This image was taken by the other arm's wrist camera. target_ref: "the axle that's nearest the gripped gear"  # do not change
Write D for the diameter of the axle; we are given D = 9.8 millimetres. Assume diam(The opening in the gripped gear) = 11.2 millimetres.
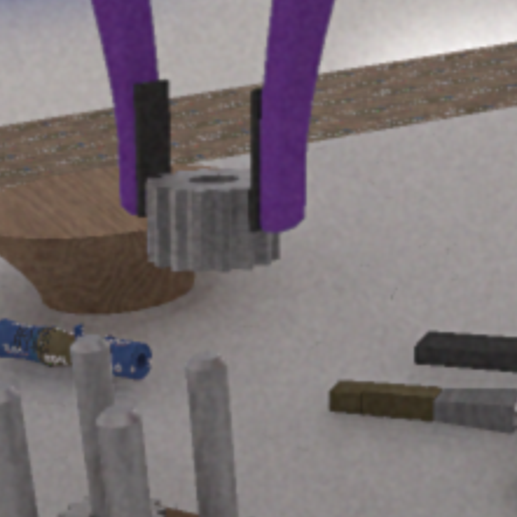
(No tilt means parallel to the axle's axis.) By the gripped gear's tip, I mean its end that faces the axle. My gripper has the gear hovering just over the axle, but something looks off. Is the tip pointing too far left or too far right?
Too far left.

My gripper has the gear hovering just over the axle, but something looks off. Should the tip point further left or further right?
Further right.

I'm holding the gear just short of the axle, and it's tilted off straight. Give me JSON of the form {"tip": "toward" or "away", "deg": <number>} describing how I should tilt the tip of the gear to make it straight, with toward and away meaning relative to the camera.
{"tip": "away", "deg": 3.0}
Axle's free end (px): (205, 355)
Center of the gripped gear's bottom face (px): (214, 257)
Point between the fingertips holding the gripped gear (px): (209, 220)
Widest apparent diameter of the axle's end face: 25 px
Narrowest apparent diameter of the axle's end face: 9 px
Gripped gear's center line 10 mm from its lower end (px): (213, 211)
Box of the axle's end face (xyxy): [193, 351, 218, 360]
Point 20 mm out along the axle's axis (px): (199, 270)
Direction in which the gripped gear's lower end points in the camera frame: [0.04, 0.91, 0.42]
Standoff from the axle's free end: 23 mm
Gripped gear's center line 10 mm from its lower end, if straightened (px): (210, 212)
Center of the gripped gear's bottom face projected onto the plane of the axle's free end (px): (221, 354)
